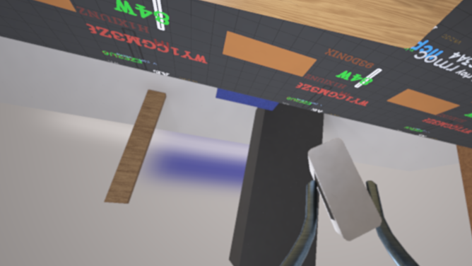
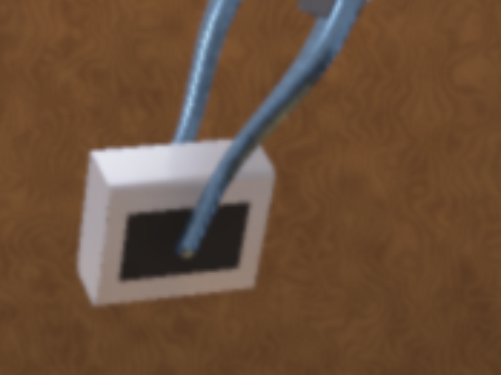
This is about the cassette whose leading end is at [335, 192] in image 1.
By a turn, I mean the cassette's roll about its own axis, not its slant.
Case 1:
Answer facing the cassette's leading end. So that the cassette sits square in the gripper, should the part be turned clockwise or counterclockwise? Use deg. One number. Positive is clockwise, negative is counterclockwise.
-24
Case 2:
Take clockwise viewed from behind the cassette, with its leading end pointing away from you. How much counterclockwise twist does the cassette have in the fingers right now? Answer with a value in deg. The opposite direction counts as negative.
24
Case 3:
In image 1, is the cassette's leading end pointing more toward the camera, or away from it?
Away
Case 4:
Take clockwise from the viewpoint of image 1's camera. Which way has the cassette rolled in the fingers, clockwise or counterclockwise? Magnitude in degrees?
Counterclockwise, 24°
